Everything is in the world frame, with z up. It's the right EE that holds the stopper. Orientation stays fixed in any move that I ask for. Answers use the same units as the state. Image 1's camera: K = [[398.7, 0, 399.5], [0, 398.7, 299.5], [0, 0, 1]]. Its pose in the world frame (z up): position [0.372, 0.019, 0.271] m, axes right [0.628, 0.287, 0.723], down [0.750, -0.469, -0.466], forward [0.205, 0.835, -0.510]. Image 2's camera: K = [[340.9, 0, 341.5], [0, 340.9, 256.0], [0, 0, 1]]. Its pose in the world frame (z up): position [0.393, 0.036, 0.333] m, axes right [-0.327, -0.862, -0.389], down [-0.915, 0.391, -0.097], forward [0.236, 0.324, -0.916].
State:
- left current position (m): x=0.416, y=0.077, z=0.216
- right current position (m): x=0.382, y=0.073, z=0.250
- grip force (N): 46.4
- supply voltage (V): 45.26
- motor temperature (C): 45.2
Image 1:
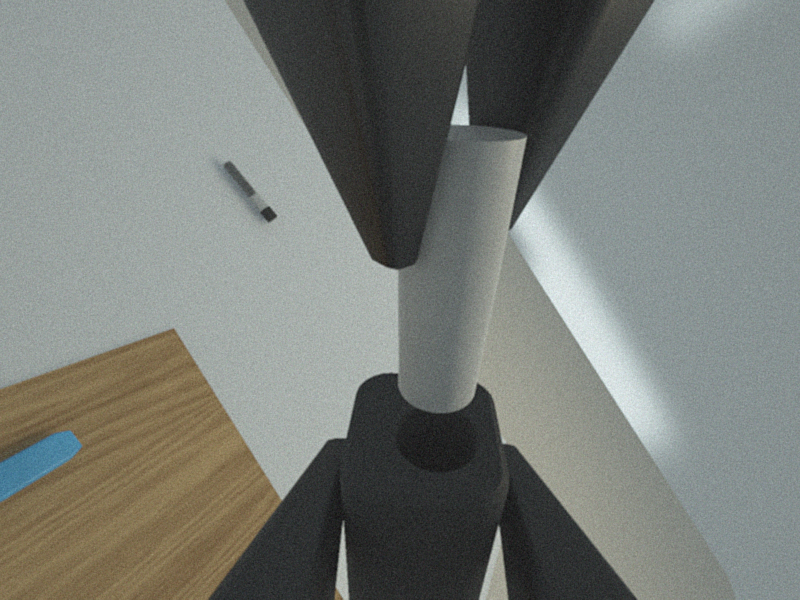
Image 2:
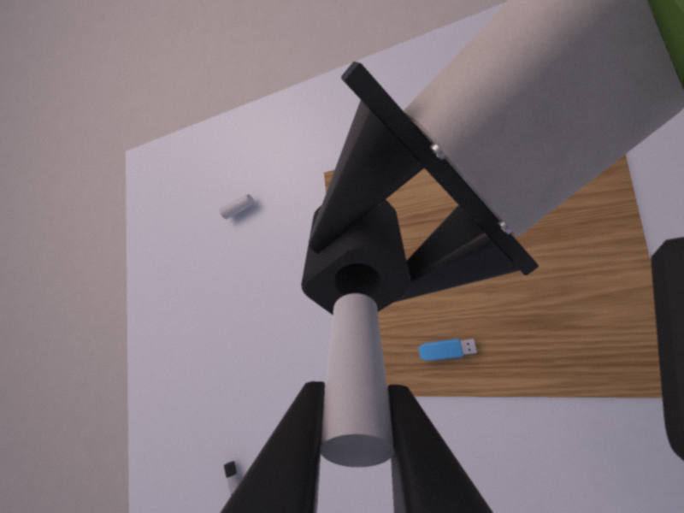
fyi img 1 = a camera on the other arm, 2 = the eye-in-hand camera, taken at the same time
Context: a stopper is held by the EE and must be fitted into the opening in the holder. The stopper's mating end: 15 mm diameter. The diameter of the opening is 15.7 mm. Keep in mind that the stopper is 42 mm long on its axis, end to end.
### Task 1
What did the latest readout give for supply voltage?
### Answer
45.26 V

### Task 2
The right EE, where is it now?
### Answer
x=0.382, y=0.073, z=0.250
